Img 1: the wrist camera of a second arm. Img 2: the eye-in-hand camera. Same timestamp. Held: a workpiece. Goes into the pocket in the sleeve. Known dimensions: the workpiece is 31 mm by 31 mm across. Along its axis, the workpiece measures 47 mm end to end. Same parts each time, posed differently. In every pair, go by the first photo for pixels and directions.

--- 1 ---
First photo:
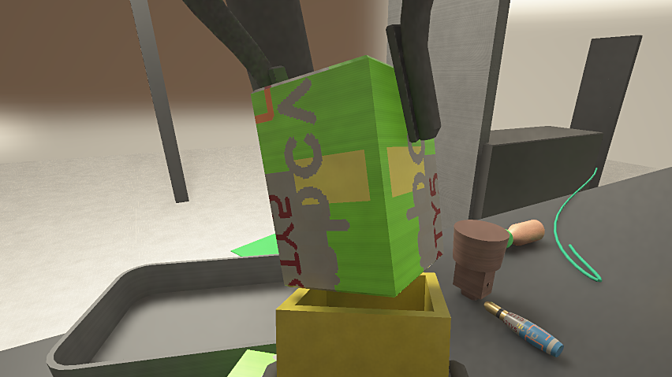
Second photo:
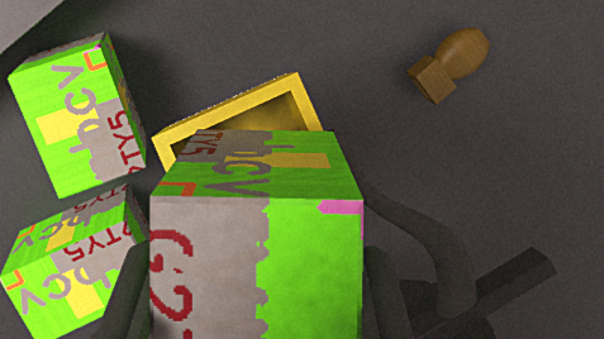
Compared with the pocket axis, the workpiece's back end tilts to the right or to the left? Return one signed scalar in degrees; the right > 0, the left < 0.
-8
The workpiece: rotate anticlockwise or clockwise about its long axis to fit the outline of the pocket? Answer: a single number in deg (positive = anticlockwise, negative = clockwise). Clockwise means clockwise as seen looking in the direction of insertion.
25
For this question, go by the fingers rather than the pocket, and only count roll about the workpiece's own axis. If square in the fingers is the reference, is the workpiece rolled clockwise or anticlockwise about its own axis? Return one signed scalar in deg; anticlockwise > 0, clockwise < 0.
0
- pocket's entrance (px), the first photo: (370, 287)
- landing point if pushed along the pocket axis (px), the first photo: (369, 291)

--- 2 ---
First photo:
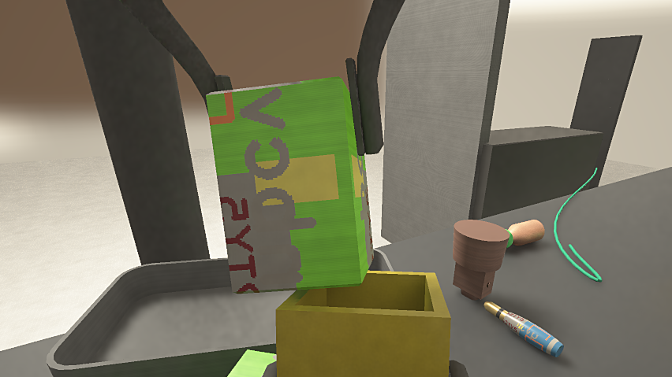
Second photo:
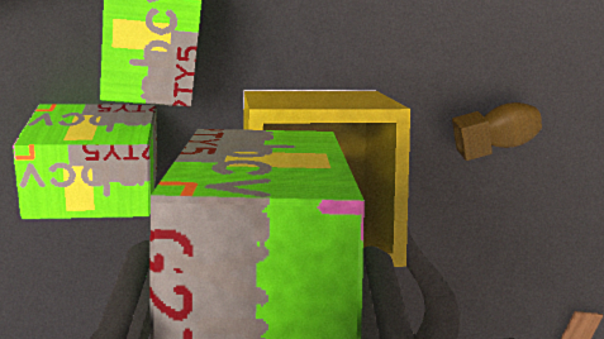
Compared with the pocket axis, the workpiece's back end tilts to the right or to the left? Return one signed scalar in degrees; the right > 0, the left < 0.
-6
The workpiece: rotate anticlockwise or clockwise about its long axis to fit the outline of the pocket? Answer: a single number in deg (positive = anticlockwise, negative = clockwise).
0
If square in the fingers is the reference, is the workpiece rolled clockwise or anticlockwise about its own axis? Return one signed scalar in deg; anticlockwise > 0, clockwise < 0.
0
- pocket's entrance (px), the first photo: (370, 287)
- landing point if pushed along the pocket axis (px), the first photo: (314, 285)

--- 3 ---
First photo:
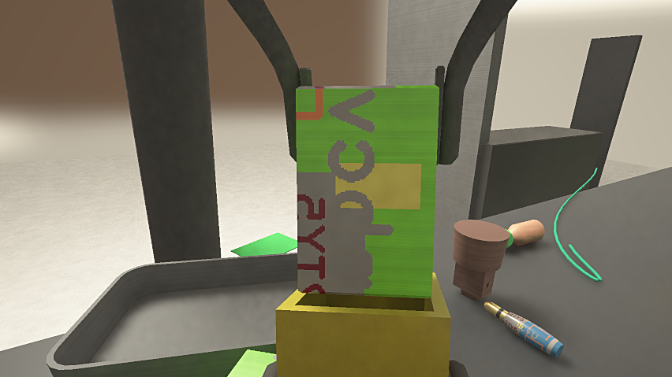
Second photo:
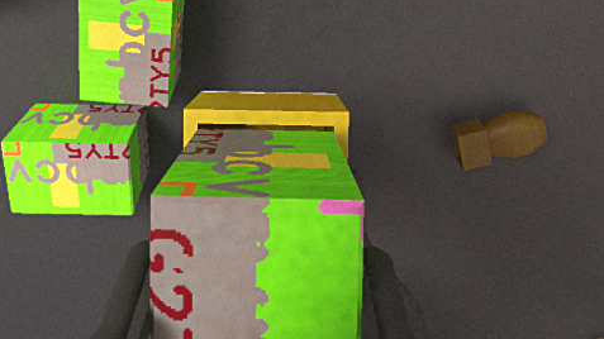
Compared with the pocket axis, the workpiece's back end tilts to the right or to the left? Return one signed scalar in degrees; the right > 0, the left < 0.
0
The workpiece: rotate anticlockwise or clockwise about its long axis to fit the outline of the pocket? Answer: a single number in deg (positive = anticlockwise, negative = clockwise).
0
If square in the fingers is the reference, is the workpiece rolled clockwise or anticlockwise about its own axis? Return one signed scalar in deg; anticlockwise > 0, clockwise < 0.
0
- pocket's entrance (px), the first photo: (370, 287)
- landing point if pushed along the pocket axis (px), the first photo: (370, 287)

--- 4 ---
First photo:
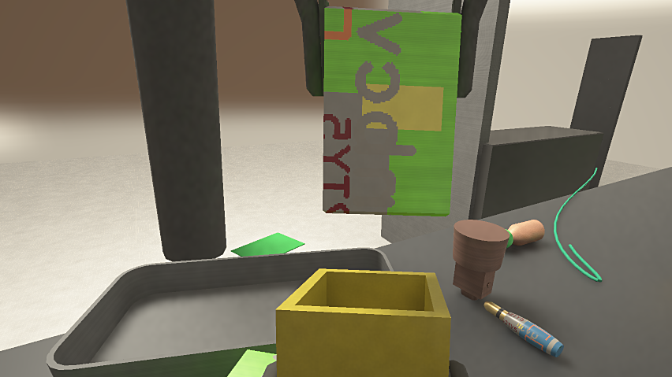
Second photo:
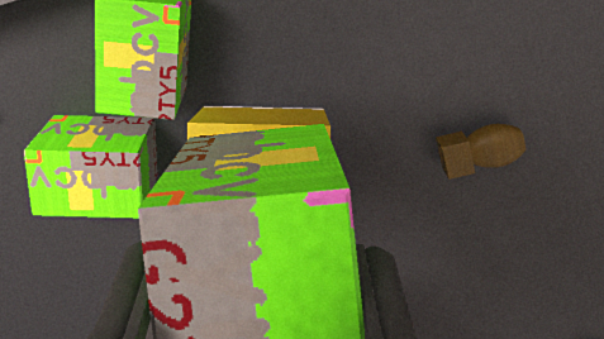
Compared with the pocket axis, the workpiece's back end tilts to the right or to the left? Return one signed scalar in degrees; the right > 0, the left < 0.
1
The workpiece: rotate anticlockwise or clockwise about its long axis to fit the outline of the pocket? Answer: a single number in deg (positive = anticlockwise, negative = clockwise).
-7
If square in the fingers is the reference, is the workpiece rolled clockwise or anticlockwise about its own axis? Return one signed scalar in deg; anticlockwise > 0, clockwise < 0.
7
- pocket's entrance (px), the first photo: (370, 287)
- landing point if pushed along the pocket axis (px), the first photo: (381, 281)

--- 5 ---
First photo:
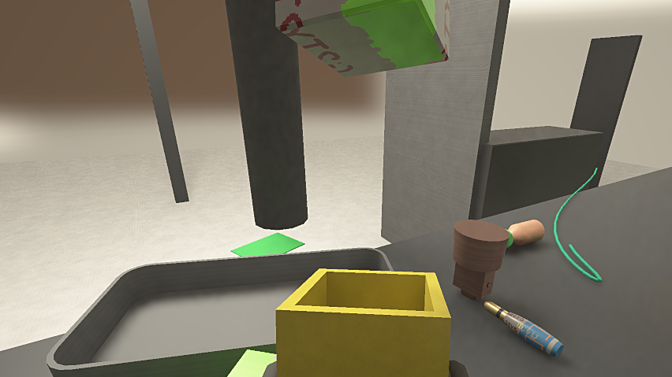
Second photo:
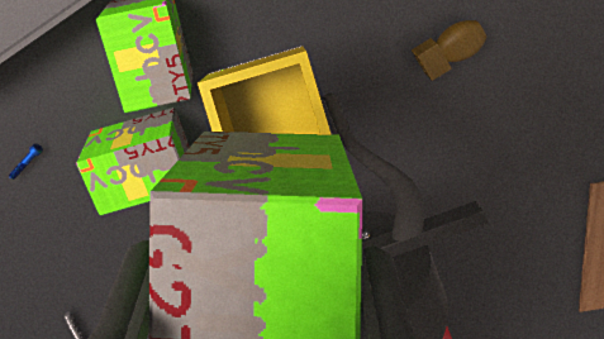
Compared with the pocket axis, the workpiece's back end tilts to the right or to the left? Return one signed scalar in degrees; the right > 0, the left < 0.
-1
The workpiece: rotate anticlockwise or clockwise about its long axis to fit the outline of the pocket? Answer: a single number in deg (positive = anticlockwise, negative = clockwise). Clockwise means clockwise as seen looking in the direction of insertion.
17
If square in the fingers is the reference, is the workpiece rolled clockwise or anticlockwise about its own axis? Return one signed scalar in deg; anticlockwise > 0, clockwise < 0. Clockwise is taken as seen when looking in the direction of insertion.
0
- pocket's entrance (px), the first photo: (370, 287)
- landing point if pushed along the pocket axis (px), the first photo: (368, 294)
